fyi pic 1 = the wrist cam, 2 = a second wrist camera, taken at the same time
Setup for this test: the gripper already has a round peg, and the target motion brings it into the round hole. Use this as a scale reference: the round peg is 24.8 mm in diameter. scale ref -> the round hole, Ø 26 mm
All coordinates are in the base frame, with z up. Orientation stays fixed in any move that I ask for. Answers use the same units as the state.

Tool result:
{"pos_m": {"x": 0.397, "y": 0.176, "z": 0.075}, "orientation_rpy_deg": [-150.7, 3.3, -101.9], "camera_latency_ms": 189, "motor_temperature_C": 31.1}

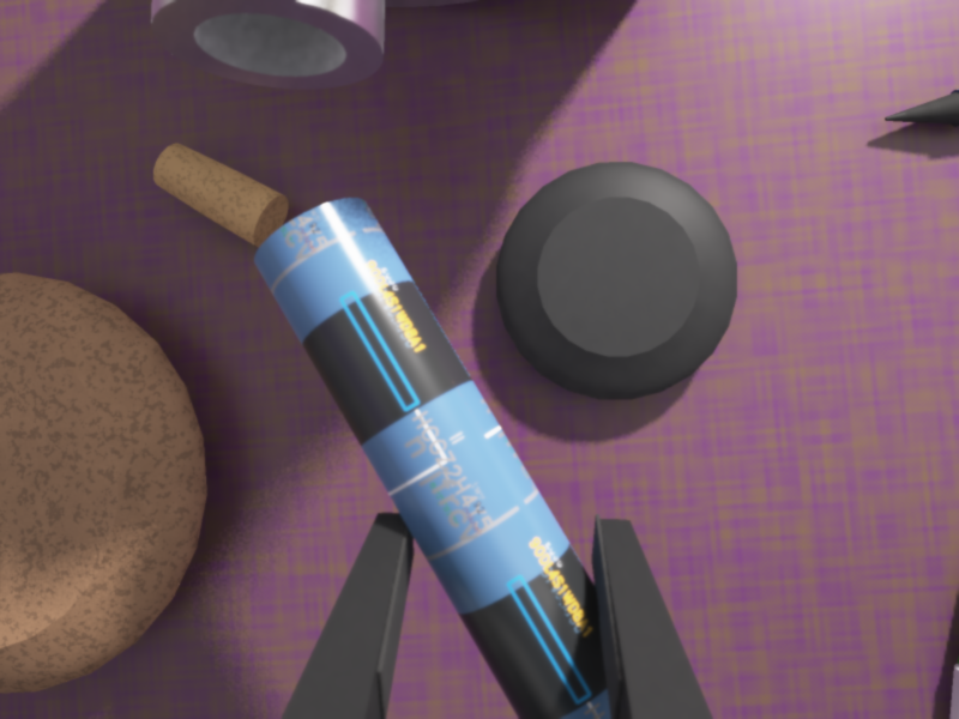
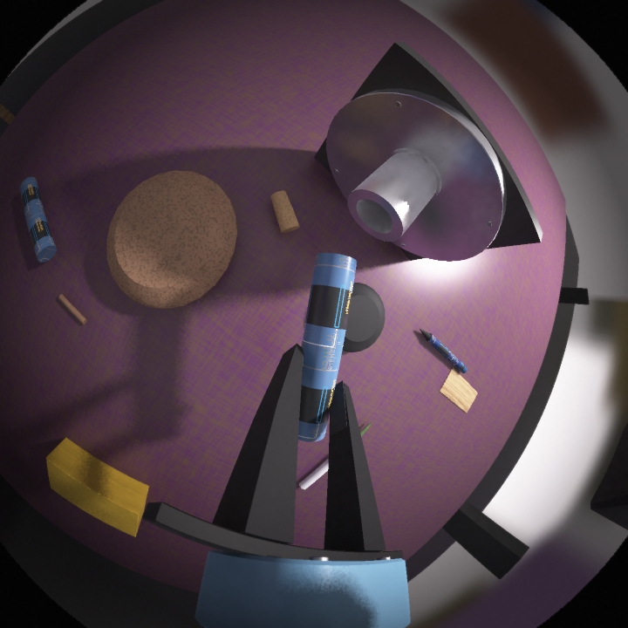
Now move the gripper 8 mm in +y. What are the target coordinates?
{"x": 0.397, "y": 0.184, "z": 0.075}
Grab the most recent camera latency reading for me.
189 ms
